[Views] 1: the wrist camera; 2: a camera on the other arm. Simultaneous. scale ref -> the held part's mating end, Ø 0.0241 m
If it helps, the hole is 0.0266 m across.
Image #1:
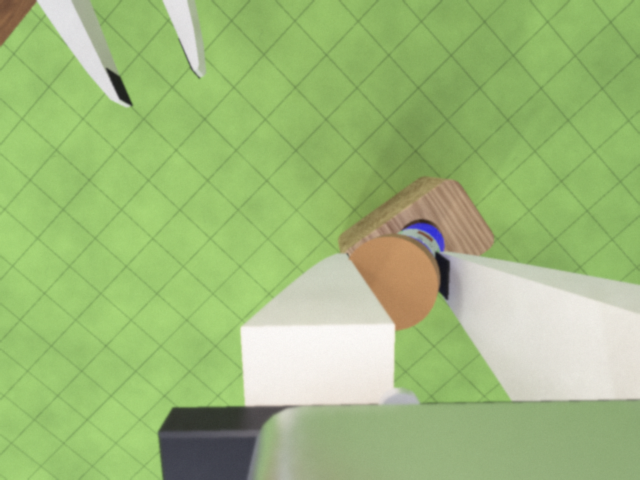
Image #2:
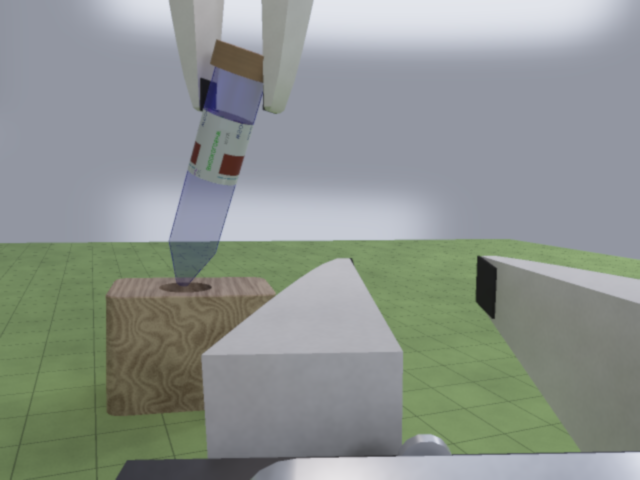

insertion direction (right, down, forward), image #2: [-0.04, 0.99, 0.11]
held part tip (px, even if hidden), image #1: (424, 241)
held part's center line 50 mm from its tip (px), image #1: (415, 253)
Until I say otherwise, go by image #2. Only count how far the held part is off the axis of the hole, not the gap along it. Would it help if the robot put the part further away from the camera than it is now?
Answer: No
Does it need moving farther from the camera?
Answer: No.
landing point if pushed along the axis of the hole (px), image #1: (424, 241)
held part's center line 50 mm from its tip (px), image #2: (207, 194)
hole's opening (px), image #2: (185, 287)
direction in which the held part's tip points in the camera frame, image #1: [0.33, -0.10, 0.94]
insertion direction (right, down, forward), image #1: [0.00, -0.19, 0.98]
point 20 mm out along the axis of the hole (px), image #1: (429, 248)
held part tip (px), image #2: (182, 283)
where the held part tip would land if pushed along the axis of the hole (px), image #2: (182, 286)
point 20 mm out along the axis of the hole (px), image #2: (186, 248)
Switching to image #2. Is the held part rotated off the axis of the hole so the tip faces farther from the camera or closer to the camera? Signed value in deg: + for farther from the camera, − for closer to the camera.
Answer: 15
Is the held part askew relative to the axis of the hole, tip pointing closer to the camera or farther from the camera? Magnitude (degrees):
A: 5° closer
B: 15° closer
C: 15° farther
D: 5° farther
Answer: C
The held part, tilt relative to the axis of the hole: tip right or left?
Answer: left
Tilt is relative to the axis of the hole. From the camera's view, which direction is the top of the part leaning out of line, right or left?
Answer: Right
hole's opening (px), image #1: (420, 241)
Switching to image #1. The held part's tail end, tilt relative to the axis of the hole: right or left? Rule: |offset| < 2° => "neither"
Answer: left
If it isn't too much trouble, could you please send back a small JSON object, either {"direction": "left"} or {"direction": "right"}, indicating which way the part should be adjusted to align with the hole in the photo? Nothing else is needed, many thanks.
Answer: {"direction": "left"}
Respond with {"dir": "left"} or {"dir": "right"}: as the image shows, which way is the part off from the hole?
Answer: {"dir": "right"}
